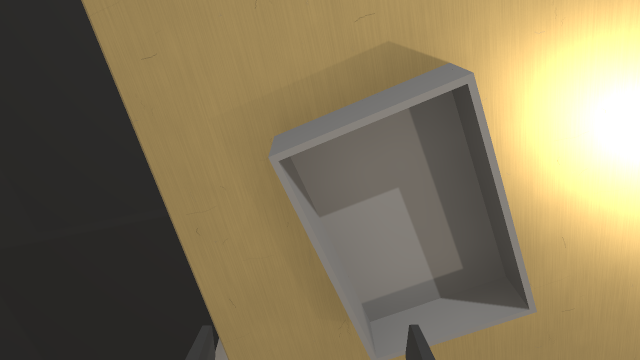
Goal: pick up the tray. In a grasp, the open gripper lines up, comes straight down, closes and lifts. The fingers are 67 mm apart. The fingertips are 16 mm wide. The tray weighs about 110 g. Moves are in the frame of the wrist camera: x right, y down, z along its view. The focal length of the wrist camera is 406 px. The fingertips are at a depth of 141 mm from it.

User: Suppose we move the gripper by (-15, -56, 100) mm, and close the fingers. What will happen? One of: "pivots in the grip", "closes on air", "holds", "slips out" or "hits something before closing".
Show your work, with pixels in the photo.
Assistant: Open fingertips: (232, 178) and (345, 179)
Their height above the table: 15 mm
Way in: clear.
The fingers overlap it by 22 mm from their tips.
Width at the pads: 12 mm
Once gripped, the pads press on it head-on.
Weight: about 110 g
Center of mass: (406, 220), 77 mm horizontally from the middle of where it's gripped
The pads can hold that.
Answer: holds

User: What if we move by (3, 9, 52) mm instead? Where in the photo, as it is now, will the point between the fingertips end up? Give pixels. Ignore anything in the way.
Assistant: (320, 315)

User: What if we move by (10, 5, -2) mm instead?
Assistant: (339, 357)

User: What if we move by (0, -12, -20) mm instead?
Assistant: (309, 328)
